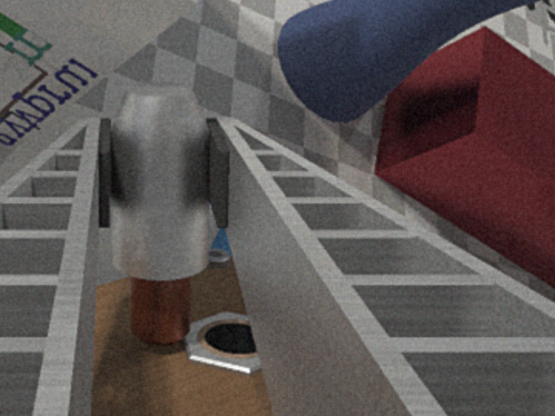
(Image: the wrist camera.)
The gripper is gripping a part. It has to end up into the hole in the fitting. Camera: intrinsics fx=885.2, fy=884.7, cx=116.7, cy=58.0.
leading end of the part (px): x=160, y=335
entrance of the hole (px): x=236, y=338
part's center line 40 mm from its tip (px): x=159, y=108
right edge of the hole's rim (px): x=268, y=339
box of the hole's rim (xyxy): [204, 322, 268, 354]
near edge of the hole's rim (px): x=237, y=354
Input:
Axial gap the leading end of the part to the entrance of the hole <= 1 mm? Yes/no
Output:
yes
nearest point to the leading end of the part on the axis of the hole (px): x=236, y=337
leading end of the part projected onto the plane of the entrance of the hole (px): x=160, y=336
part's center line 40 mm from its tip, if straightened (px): x=161, y=107
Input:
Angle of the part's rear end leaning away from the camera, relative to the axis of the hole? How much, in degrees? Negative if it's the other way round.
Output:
0
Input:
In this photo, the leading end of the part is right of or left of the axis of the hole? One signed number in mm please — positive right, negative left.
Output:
-12.8
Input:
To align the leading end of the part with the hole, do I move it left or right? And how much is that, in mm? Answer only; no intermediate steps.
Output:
right, 12.8 mm
